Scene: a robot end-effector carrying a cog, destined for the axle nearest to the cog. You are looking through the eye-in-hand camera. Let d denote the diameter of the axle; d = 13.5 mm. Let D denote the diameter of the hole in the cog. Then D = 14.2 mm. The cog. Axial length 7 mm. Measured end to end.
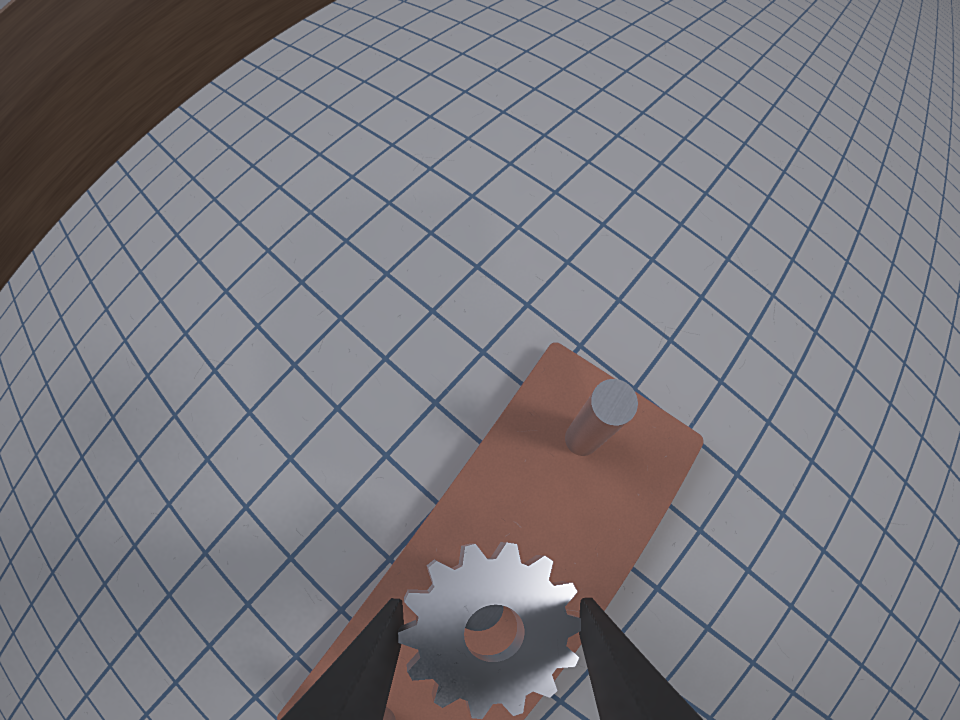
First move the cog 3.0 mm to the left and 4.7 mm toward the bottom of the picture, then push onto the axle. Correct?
No. That move goes the wrong way. Tilt the cog's back end 11 degrees to the left, pivoting on its leading end. Shift the cog 3.0 mm to the left and 4.7 mm toward the top of the picture. Then guide it straight on.
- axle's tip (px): (477, 606)
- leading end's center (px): (488, 628)
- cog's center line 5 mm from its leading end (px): (492, 632)
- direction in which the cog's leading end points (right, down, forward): [-0.17, 0.33, 0.93]

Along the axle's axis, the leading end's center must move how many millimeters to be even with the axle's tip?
Hard to tell from nearly end-on: probably 3 to 18 mm. A look from the side would help.
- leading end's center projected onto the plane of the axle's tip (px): (489, 623)
